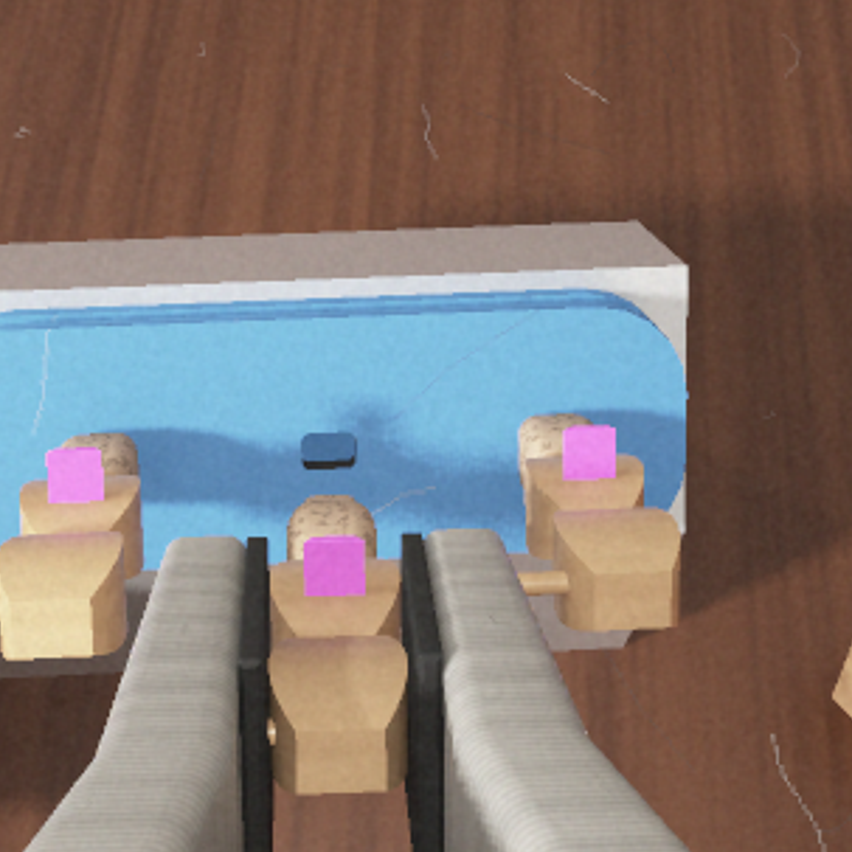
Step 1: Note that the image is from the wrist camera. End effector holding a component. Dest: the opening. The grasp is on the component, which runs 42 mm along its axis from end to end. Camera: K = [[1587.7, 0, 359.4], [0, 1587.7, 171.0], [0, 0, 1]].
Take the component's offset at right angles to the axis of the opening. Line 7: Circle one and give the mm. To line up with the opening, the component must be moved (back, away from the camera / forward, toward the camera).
Forward, toward the camera, 1 mm
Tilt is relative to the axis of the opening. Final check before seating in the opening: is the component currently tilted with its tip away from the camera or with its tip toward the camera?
It is tilted with its tip 2° toward the camera.
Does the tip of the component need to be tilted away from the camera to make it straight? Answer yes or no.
yes
